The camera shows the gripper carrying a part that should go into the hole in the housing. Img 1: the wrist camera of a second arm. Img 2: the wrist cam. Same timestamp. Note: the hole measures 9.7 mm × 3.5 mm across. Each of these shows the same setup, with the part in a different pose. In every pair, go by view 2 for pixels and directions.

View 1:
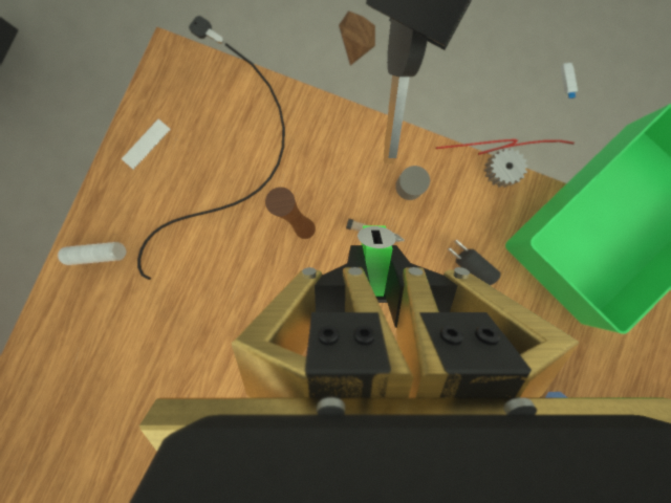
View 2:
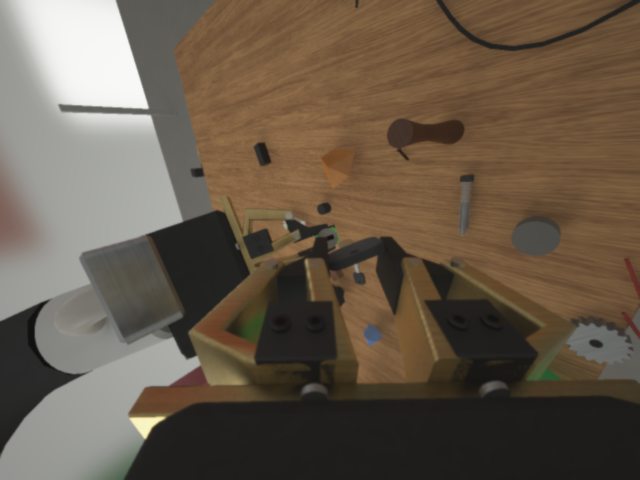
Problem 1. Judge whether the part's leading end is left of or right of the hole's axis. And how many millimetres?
9.2 mm right
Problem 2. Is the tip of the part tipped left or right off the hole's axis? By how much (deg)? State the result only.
1 degree right
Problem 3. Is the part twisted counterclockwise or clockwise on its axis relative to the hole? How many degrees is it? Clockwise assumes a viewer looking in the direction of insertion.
2 degrees counterclockwise
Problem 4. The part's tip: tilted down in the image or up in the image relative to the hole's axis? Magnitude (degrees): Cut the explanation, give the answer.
0 degrees
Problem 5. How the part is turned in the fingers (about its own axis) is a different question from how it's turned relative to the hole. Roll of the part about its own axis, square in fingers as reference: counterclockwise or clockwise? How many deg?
22 degrees counterclockwise
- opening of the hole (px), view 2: [327, 238]
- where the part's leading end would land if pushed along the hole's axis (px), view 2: [340, 237]
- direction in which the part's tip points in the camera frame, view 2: [0.00, -0.12, 0.99]

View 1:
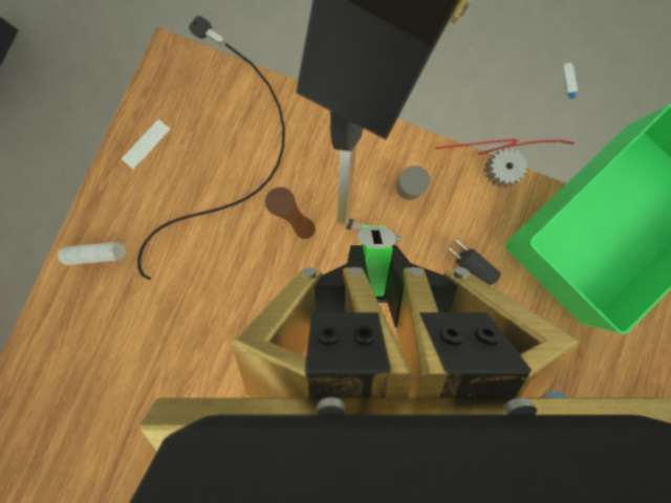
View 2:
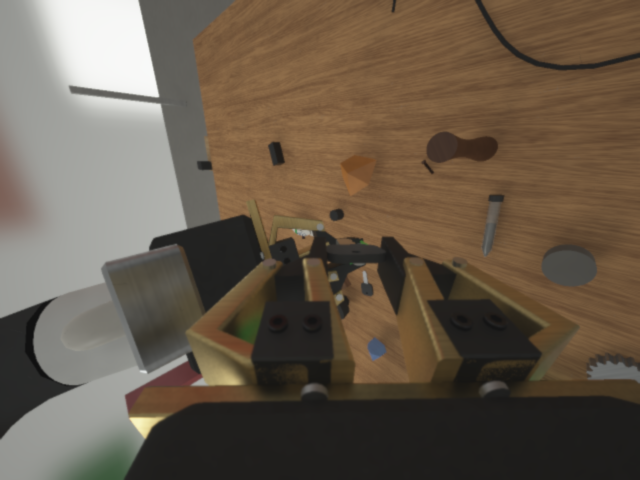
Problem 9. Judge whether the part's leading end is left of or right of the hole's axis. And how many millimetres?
12.2 mm left
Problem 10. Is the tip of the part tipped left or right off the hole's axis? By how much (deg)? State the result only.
1 degree left
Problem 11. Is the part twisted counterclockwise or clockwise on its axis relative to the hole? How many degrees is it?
15 degrees clockwise
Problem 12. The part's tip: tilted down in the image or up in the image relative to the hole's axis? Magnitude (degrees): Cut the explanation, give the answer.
2 degrees up
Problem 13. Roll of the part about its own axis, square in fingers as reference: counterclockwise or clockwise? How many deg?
0 degrees
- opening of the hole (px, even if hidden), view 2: [359, 254]
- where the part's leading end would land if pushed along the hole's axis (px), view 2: [341, 238]
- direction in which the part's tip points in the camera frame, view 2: [-0.02, -0.14, 0.99]

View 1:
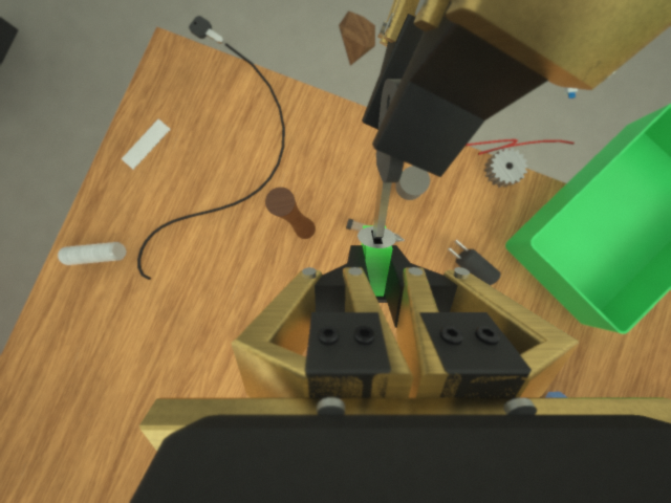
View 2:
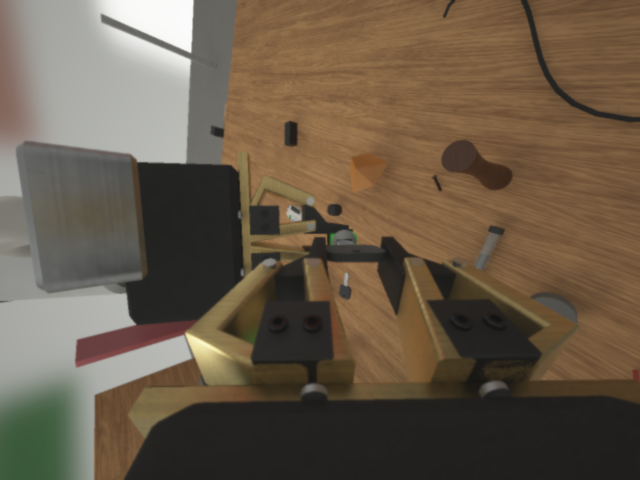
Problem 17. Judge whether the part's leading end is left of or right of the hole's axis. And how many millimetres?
0.2 mm left
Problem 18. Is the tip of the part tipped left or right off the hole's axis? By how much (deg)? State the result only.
0 degrees
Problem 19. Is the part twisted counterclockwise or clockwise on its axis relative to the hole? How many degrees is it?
0 degrees
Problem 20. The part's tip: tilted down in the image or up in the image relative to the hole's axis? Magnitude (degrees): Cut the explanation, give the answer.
0 degrees
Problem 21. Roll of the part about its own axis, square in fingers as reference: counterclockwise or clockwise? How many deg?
0 degrees
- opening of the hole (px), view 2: [344, 242]
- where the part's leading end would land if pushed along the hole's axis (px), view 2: [344, 242]
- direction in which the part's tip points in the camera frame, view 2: [-0.01, -0.11, 0.99]

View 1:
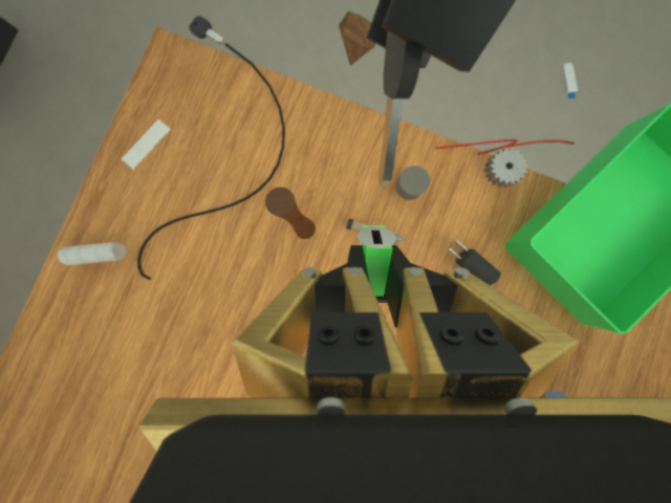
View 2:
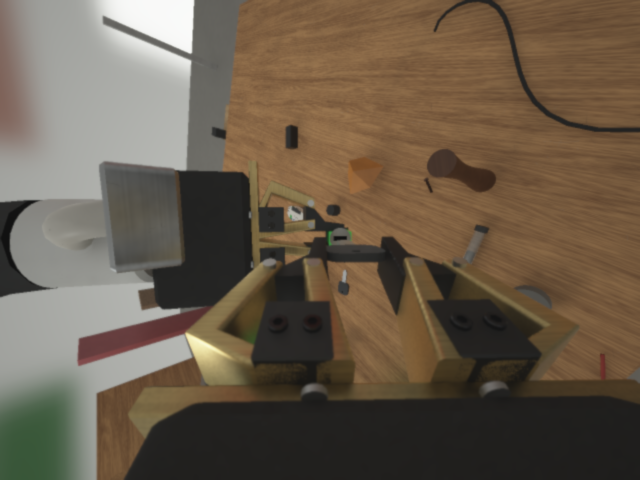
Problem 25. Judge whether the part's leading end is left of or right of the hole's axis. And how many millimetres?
0.0 mm
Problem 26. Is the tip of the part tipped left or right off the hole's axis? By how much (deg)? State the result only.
0 degrees
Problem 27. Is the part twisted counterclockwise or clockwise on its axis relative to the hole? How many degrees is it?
0 degrees
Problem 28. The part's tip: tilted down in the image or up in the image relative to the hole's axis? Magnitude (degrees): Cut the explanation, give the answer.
0 degrees
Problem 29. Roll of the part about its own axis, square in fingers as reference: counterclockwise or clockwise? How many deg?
0 degrees
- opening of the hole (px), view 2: [340, 238]
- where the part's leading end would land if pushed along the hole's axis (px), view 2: [340, 238]
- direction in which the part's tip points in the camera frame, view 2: [-0.01, -0.11, 0.99]

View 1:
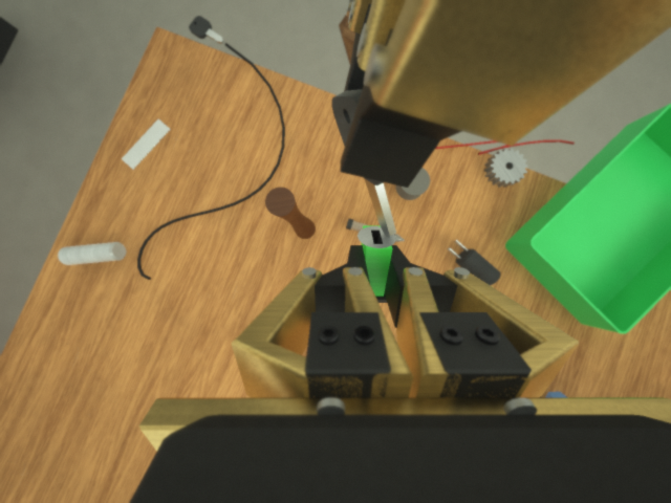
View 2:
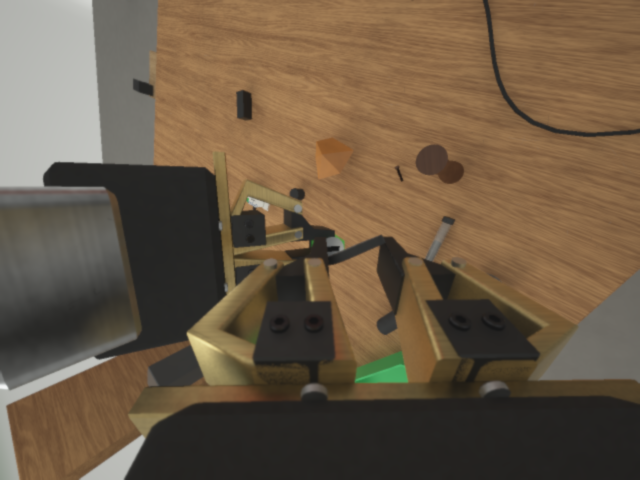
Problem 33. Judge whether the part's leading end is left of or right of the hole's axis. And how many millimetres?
0.2 mm right
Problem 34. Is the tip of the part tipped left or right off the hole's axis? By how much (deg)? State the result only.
1 degree right
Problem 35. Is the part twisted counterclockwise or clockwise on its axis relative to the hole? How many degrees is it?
19 degrees counterclockwise
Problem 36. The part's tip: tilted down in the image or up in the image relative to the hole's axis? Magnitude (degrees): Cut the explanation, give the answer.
21 degrees down
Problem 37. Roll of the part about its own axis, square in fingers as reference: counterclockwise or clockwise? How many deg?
23 degrees counterclockwise
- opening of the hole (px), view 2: [332, 248]
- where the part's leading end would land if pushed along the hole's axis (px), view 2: [332, 256]
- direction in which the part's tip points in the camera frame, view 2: [-0.19, 0.15, 0.97]

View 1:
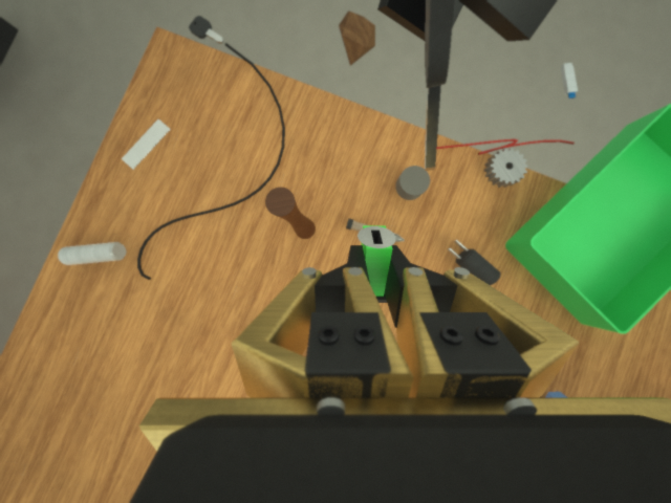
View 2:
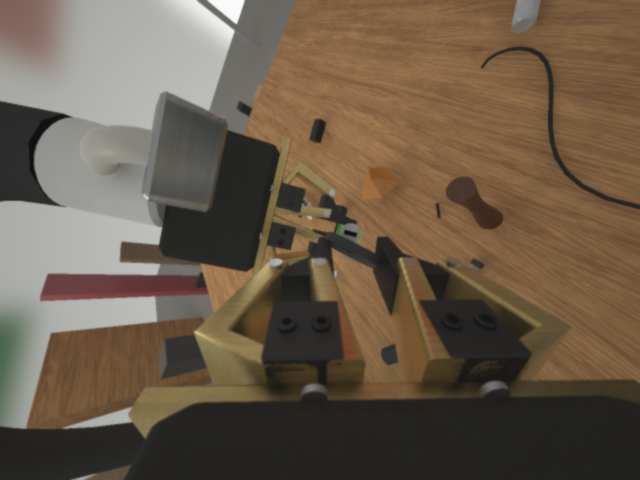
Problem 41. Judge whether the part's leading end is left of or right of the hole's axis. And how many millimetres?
4.6 mm left
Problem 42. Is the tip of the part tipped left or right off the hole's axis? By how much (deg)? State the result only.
6 degrees right
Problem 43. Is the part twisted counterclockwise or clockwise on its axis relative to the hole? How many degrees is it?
13 degrees clockwise
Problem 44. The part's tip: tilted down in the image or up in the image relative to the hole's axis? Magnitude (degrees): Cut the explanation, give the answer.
16 degrees down
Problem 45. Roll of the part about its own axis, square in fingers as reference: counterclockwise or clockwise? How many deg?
29 degrees clockwise
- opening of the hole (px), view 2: [350, 233]
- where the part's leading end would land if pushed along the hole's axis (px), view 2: [343, 251]
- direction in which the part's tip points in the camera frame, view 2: [0.10, 0.17, 0.98]
